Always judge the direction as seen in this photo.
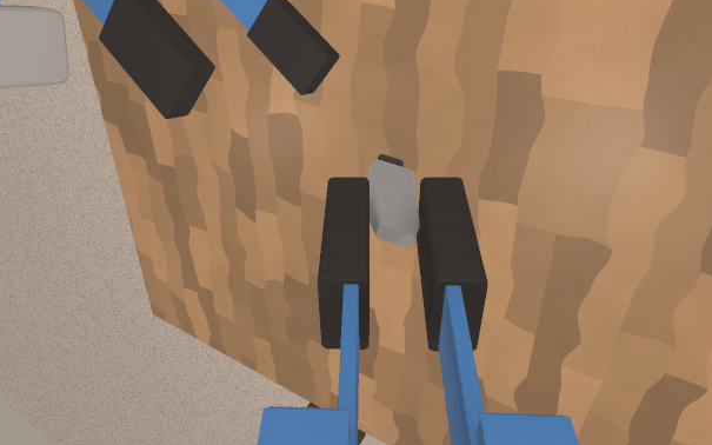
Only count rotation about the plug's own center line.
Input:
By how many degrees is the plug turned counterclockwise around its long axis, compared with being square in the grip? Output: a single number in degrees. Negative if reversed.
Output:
-20

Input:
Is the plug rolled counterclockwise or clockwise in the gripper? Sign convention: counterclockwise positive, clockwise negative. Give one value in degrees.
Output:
-20

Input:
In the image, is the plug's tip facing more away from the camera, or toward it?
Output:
away
